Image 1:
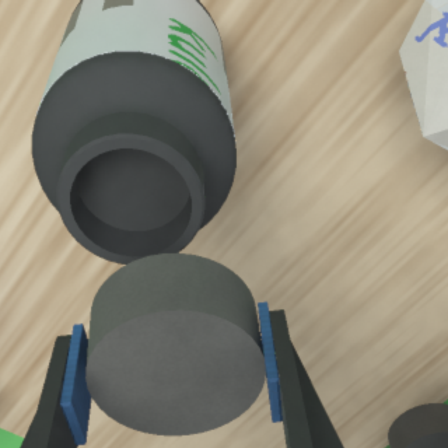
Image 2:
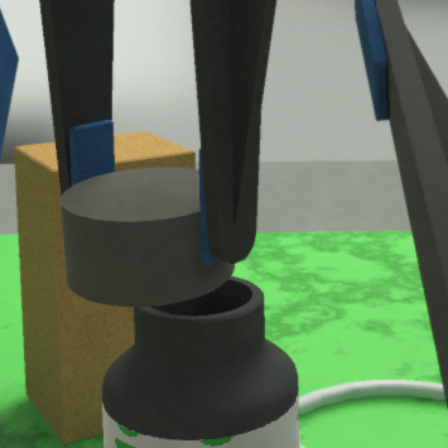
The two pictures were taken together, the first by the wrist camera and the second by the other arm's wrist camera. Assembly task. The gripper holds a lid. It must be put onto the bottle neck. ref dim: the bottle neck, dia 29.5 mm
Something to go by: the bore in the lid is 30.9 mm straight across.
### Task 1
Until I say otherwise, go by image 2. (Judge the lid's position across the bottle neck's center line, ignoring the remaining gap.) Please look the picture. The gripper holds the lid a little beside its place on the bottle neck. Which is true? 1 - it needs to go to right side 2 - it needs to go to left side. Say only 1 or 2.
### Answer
1
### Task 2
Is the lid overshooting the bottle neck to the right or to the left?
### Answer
left
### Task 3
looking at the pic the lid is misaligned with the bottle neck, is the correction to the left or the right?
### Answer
to the right
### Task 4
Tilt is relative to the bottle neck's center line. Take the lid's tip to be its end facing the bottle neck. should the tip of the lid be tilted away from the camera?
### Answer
no
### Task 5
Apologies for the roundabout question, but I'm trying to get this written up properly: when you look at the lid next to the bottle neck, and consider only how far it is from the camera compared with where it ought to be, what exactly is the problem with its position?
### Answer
It's too close to the camera
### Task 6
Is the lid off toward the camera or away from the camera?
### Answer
toward the camera
